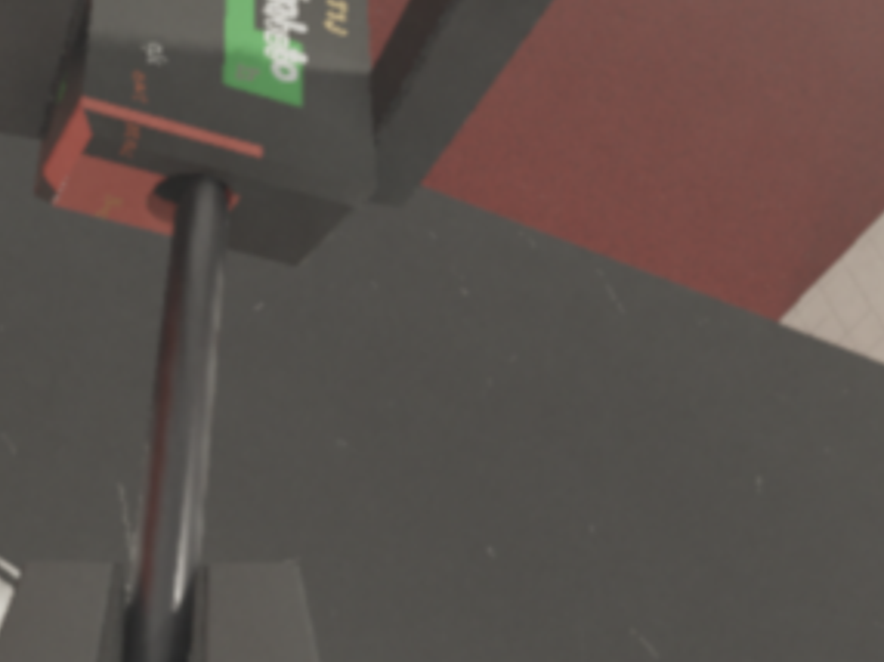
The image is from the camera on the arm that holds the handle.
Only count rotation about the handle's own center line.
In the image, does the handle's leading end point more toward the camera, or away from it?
Away
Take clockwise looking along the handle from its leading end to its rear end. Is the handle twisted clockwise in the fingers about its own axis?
No
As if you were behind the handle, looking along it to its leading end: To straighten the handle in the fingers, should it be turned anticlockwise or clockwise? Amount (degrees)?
24° anticlockwise
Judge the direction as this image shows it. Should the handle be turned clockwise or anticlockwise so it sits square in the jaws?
Anticlockwise
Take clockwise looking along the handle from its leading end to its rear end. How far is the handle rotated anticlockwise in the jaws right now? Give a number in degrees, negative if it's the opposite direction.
24
